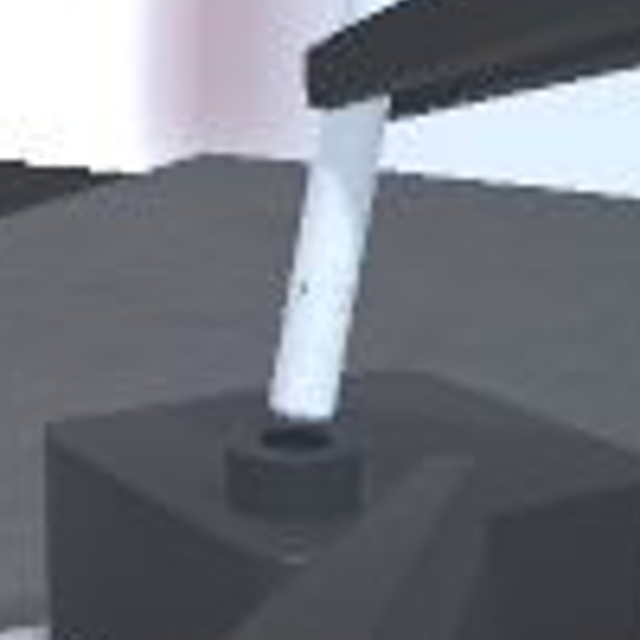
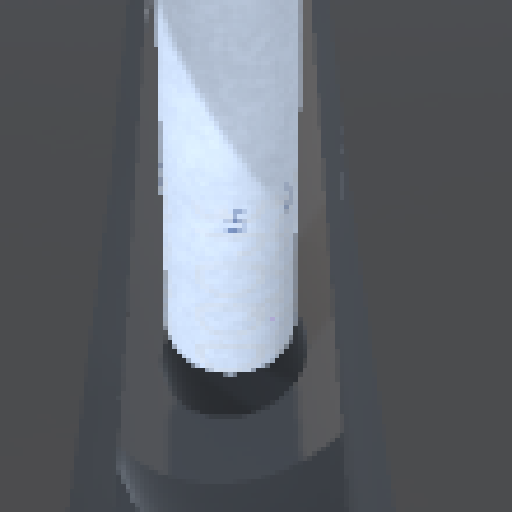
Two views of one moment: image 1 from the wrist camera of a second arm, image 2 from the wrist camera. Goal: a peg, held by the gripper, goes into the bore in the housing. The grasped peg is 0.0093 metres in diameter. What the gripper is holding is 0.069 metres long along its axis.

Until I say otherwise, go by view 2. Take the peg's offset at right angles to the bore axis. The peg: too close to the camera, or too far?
Too close

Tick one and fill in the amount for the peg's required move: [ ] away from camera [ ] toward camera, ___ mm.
Away from camera, 0.6 mm

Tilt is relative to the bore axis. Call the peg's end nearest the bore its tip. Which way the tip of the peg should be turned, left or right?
It should be turned to the right.

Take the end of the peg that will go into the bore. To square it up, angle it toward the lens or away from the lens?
Toward the lens

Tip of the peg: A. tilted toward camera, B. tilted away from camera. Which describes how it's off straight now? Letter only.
B
